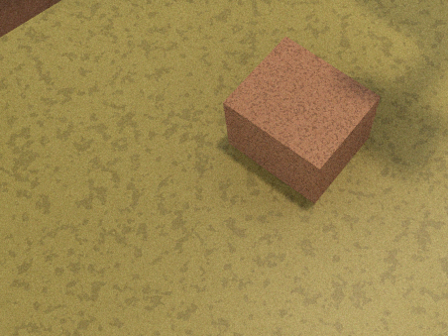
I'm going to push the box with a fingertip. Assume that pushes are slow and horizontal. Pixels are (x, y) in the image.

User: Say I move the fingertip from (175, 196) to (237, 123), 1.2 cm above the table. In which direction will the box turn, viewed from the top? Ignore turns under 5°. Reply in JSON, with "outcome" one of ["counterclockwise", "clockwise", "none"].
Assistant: {"outcome": "clockwise"}
